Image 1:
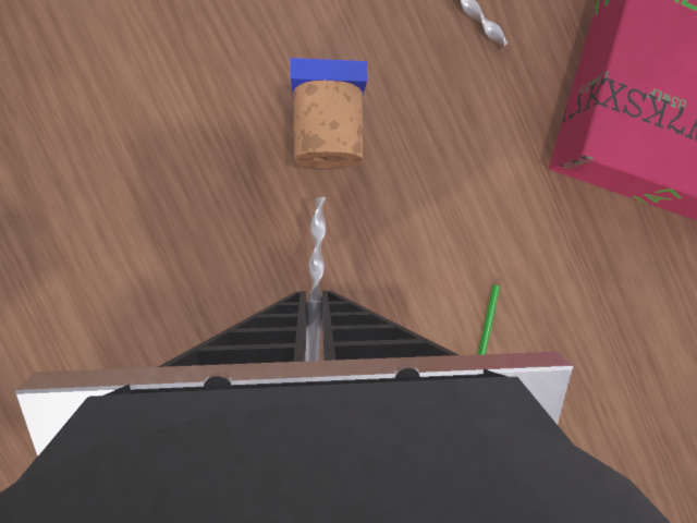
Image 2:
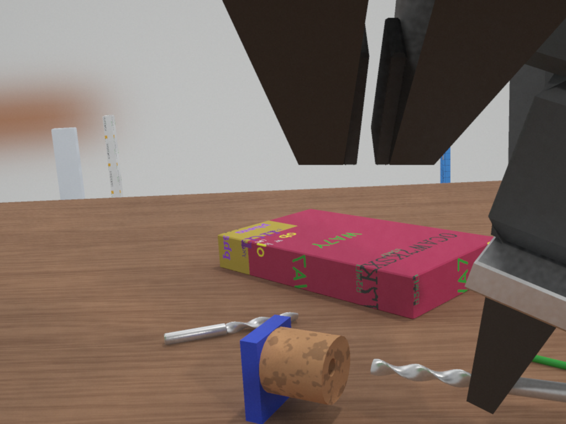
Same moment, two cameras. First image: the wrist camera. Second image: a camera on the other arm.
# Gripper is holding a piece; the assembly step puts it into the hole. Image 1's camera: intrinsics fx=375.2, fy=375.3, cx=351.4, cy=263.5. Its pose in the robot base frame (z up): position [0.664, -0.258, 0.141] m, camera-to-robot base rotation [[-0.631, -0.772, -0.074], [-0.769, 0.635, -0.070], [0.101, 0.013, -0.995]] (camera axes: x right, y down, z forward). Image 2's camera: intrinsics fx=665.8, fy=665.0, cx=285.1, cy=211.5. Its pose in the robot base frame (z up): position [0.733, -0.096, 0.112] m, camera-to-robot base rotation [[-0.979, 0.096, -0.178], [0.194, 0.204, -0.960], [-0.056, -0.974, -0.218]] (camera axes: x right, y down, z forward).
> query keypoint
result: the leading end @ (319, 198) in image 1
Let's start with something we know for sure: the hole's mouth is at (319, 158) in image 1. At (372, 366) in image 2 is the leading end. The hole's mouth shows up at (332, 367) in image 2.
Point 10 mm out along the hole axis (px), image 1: (319, 189)
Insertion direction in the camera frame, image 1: [-0.01, -1.00, -0.01]
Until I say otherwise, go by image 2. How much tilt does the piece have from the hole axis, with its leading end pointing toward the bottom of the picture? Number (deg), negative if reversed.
2
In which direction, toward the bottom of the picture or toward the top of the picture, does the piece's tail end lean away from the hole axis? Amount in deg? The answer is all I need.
2° up
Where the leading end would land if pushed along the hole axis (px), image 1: (319, 156)
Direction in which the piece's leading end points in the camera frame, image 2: [-0.85, 0.00, 0.53]
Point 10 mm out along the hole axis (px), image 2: (362, 372)
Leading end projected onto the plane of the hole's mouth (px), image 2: (331, 359)
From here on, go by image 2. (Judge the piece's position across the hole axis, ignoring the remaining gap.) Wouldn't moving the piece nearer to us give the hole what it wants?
No
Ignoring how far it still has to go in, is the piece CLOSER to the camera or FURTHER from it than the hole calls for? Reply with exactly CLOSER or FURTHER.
CLOSER
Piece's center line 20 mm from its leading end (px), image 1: (316, 261)
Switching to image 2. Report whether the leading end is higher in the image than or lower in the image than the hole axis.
Higher
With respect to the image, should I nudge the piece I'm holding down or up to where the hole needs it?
down
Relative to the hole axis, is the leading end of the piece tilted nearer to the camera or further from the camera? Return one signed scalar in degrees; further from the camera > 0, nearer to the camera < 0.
5
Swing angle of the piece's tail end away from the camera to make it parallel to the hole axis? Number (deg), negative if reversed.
5
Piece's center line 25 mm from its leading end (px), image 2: (455, 377)
